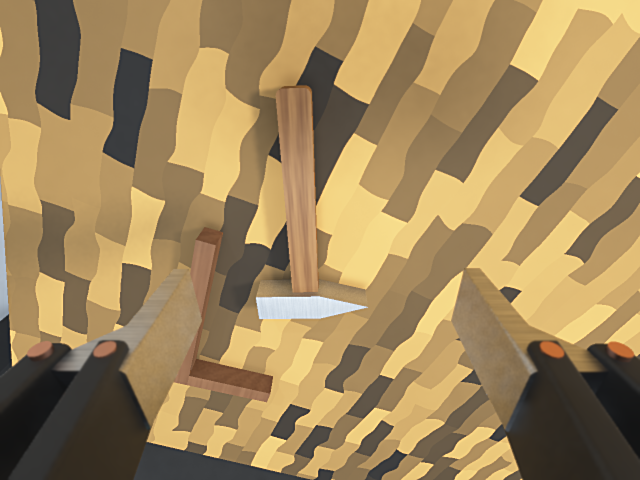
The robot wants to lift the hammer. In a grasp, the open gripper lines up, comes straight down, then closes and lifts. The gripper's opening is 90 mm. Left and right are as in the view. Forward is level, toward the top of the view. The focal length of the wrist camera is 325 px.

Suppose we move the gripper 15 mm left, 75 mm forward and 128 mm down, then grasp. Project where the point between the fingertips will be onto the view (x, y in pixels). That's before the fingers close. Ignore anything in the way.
(299, 49)

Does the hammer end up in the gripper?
No.

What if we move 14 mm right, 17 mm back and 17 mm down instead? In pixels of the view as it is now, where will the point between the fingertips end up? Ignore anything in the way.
(358, 303)

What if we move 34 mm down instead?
(324, 245)
